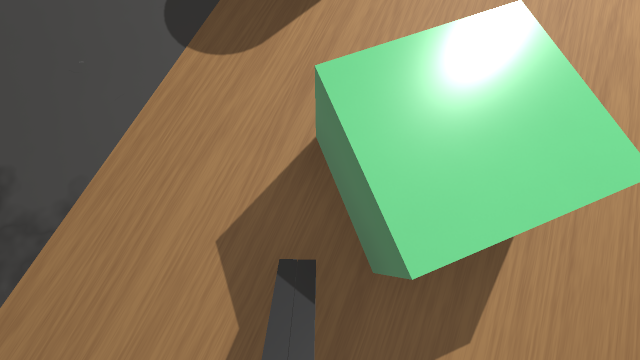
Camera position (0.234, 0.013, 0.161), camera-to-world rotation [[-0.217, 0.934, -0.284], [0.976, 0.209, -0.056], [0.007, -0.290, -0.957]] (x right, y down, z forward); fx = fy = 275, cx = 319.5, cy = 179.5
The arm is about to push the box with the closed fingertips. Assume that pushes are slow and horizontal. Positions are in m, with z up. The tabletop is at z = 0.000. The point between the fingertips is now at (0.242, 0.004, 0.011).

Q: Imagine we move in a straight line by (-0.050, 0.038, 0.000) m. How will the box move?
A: It slides along with almost no turn.
